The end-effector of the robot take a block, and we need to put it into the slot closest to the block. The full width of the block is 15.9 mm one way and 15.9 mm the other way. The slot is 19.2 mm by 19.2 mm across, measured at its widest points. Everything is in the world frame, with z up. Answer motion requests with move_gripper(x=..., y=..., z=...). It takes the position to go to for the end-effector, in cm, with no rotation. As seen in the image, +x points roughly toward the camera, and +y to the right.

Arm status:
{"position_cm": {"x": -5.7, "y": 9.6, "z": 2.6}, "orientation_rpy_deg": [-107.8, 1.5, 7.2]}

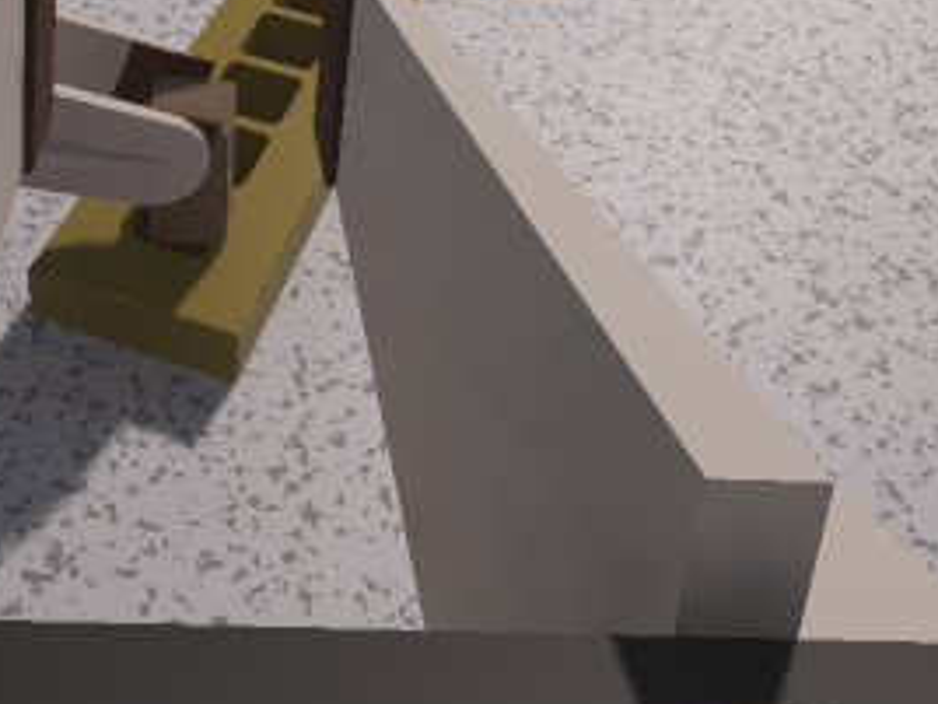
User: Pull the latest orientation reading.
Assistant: [-107.8, 1.5, 7.2]
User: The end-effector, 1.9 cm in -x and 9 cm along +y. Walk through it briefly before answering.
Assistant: Now at {"x": -5.7, "y": 9.6, "z": 2.6}
Move by {"x": -1.9, "y": 9.0, "z": 0.0}
x: -5.7 - 1.9 = -7.6
y: 9.6 + 9.0 = 18.6
z: 2.6 + 0.0 = 2.6
So: move_gripper(x=-7.6, y=18.6, z=2.6)
